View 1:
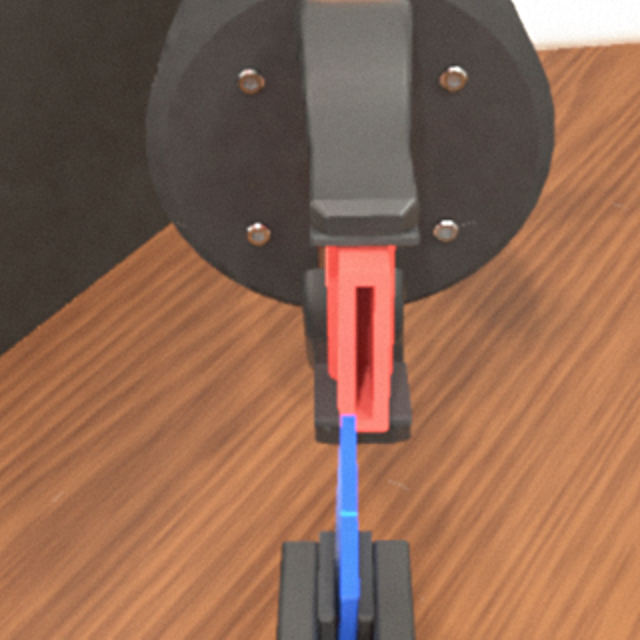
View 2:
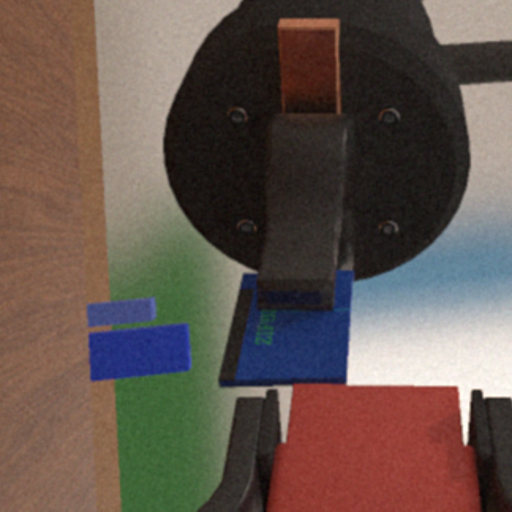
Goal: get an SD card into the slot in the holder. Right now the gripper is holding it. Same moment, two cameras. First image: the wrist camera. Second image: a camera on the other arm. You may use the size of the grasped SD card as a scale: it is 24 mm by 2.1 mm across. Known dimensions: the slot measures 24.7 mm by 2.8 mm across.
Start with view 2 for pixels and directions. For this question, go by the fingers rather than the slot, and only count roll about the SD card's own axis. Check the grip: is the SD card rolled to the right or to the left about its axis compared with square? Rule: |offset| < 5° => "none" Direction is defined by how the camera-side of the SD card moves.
none
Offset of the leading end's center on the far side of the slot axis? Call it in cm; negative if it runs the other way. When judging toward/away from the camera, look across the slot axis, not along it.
0.5
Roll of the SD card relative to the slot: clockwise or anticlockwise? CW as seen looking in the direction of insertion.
Clockwise
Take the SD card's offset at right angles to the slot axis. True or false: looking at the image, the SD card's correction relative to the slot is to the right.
True
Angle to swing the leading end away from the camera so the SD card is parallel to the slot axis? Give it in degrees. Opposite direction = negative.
1
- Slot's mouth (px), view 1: (364, 355)
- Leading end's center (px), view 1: (344, 476)
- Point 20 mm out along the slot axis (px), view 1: (370, 451)
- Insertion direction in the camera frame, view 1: [-0.04, -0.47, 0.88]
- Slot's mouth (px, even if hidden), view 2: (375, 399)
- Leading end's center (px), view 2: (282, 383)
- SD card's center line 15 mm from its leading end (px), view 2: (290, 327)
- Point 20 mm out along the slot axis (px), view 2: (376, 321)
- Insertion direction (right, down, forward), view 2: [-0.01, 0.51, -0.86]
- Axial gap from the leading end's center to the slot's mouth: 0.7 cm
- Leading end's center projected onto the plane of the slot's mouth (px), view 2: (278, 410)
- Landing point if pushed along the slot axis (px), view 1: (343, 445)
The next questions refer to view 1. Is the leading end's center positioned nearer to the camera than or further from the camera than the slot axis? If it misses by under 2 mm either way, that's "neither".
Further
